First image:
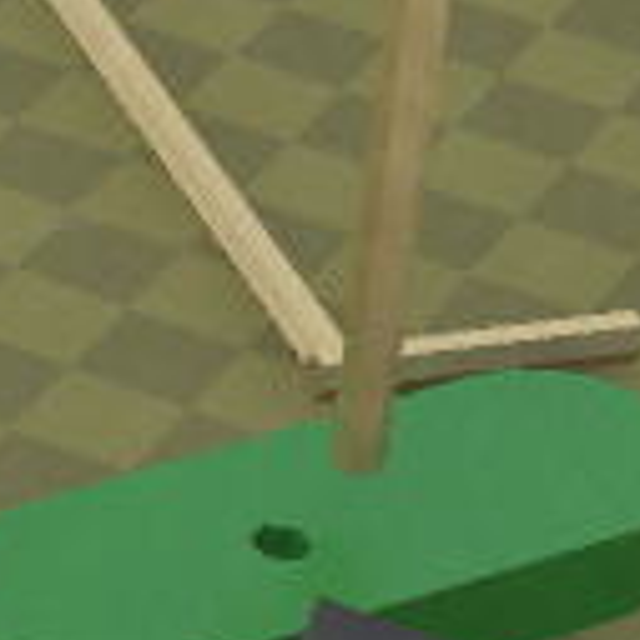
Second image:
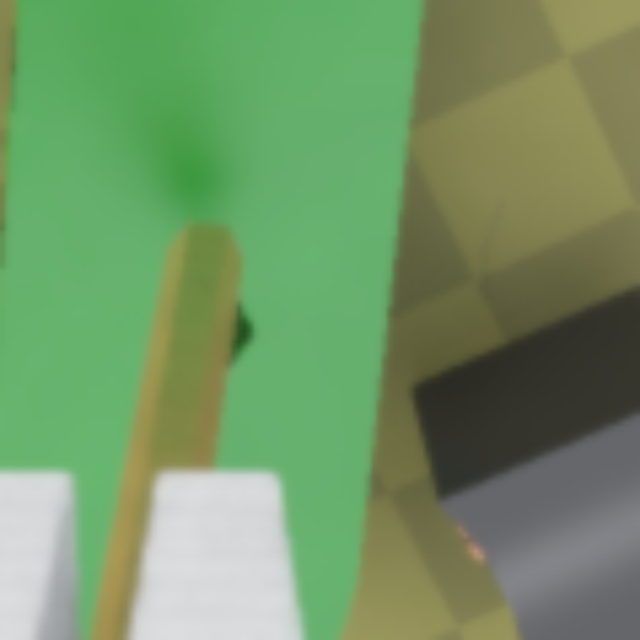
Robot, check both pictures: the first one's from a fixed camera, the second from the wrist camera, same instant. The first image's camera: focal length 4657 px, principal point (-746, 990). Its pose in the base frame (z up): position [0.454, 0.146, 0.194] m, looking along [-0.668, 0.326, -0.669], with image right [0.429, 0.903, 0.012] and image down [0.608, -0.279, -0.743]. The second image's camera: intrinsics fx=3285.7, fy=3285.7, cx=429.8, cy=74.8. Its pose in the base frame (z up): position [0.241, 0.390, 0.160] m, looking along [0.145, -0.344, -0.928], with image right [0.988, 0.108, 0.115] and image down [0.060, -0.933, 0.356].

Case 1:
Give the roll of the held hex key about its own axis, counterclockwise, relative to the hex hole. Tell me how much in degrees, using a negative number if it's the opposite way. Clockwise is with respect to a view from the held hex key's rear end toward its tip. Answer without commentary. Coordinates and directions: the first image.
-2
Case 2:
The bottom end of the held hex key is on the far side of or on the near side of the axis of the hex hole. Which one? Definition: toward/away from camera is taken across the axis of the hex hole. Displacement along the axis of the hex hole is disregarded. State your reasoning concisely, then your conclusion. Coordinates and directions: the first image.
The first image: tip at (357, 465), hex hole at (281, 541)
The second image: tip at (205, 252), hex hole at (211, 331)
Let g be the gap along the axis, d the offset away from the first image's camera, and s the offset to the right in the first image
s ≈ 3.9 mm
In the first image it looks 5.9 mm out along the axis: 0.82 g + 0.58 d = 5.9
In the second image it looks -3.9 mm out along the axis: 0.43 g - 0.72 d - 0.55 s = -3.9
Solving: g = 3.8 mm, d = 4.7 mm
=> Far side
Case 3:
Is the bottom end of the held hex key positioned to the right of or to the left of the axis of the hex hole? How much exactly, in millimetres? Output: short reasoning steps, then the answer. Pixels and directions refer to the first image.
Tip at (357, 465), hex hole at (281, 541)
Gap along the axis ≈ 3.8 mm
Pushed straight in, it lands at (347, 511)
Its miss has a component of 58.7 px right
Scale that way ≈ 15.09 px/mm
Offset = 58.7 / 15.09 = 3.9 mm
=> Right, 3.9 mm
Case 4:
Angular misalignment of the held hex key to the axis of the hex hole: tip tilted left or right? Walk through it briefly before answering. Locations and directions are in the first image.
Tip at (357, 465)
30 mm back along its center line: (411, 53)
If it were straight, that would be at (438, 78)
The difference has a component of 31.3 px left
At about 16.14 px/mm, that's 31.3 / 16.14 = 1.9 mm
Its rear end leans asin(1.9 / 30) = 4° that way, so its tip points right
=> Right
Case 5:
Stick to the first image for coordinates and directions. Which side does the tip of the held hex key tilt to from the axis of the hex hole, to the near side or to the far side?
Near side
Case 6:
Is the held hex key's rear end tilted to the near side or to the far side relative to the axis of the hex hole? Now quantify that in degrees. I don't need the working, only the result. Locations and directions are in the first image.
Far side, 6 degrees
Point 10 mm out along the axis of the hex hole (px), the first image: (305, 419)
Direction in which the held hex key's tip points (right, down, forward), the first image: [0.02, 0.81, 0.58]
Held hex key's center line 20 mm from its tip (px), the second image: (176, 426)
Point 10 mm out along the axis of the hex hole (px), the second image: (222, 420)
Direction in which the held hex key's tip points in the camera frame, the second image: [0.00, -0.33, 0.94]
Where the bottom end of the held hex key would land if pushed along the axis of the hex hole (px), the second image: (202, 221)
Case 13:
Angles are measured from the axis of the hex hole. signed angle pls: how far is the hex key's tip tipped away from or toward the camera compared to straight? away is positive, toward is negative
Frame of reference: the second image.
+2°
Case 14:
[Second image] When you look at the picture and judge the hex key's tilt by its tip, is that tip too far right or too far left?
The tip is too far right.
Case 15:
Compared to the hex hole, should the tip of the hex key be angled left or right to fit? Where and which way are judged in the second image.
Left.
